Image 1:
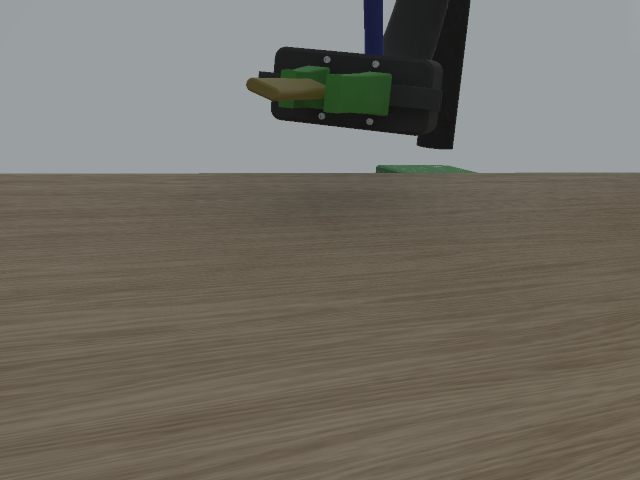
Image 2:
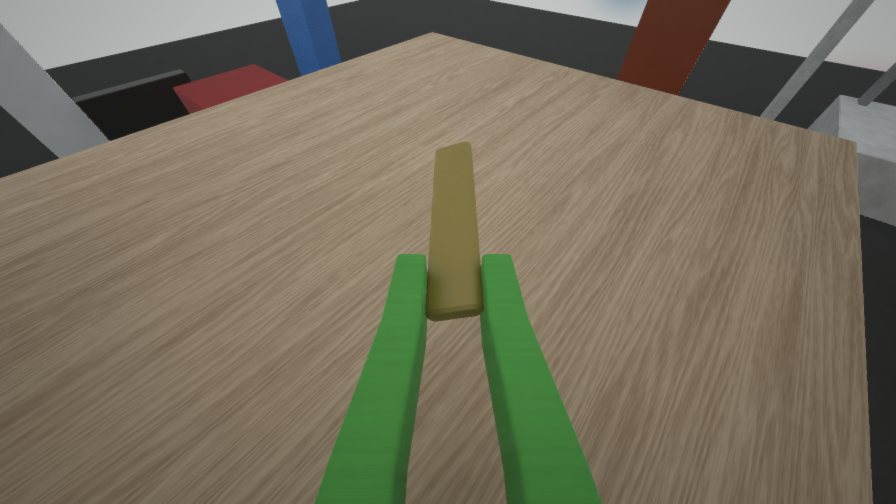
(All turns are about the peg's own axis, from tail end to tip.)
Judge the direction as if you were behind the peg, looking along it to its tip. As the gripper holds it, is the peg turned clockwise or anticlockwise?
anticlockwise
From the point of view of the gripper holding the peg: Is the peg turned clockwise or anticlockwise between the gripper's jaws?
anticlockwise
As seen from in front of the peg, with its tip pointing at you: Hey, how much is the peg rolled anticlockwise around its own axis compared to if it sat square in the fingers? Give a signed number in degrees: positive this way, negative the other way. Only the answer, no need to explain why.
-17
